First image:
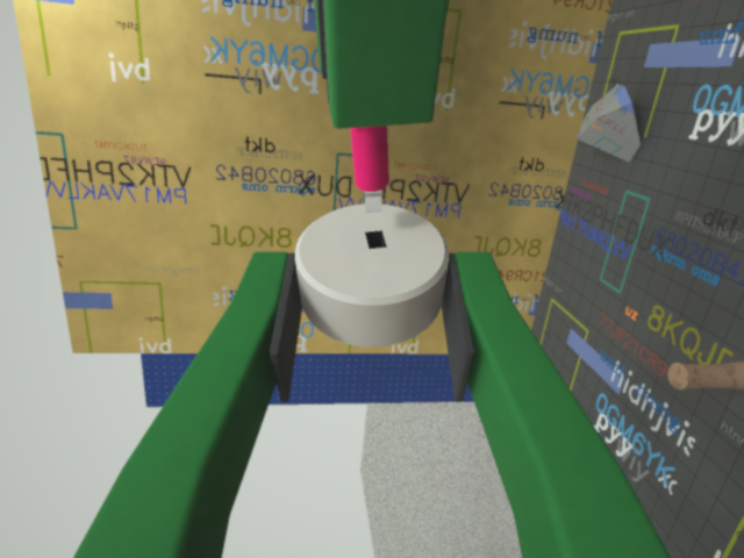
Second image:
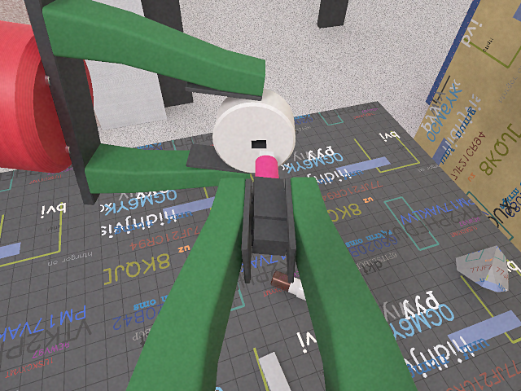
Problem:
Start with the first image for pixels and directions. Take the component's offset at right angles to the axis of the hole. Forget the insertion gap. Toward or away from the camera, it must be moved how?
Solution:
Toward the camera
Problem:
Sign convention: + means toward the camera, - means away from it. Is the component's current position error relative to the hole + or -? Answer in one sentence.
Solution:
The error is -.
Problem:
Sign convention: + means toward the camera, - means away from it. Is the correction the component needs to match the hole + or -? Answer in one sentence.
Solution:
The correction is +.
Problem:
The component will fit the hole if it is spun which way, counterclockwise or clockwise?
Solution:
counterclockwise
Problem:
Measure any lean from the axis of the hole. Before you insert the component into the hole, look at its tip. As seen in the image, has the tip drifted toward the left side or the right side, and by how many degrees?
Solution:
The right side, 3 degrees
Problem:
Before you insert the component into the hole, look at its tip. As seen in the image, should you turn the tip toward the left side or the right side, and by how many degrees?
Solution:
The left side, 3 degrees
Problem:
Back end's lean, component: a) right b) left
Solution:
b
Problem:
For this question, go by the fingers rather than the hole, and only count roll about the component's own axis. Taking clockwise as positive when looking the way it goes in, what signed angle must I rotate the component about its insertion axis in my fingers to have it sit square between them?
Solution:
-9°
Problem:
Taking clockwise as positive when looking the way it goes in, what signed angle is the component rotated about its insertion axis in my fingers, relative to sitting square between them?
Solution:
9°
